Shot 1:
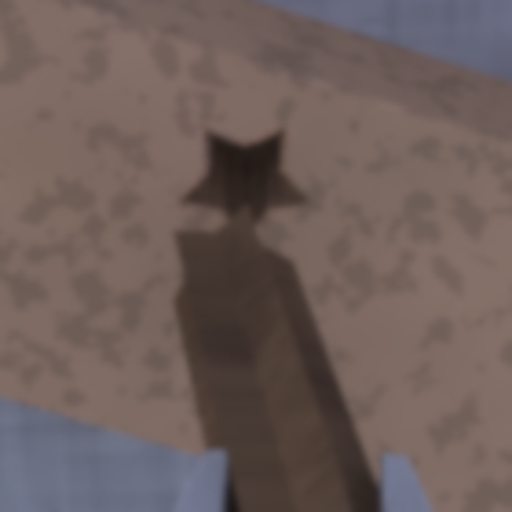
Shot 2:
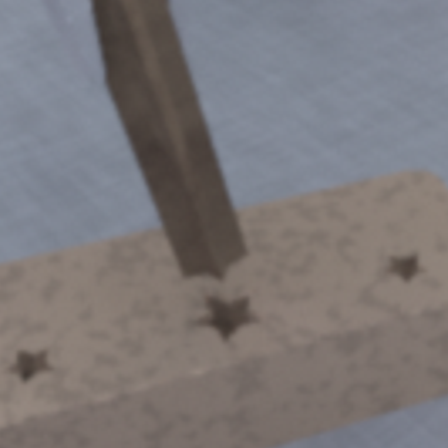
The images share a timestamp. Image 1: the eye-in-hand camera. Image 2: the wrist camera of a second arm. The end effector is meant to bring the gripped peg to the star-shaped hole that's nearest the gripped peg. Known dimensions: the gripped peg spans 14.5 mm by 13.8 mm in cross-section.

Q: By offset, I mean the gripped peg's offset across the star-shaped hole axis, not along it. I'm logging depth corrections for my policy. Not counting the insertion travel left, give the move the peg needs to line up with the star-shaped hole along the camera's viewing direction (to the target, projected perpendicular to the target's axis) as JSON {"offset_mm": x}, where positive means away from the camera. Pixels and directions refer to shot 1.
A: {"offset_mm": -6.3}
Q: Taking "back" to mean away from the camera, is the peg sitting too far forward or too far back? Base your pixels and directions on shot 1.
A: too far back
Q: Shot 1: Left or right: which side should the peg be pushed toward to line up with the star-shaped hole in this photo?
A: right
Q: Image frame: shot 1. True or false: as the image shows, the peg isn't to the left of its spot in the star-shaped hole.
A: False
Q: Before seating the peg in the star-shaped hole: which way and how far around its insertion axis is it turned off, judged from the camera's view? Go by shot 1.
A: counterclockwise 18°
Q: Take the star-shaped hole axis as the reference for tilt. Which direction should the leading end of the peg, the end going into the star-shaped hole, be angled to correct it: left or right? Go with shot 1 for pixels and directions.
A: right
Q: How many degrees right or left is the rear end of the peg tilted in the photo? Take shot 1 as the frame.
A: 8° right.
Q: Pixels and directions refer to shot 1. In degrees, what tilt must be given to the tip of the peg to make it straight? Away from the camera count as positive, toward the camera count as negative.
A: +2°
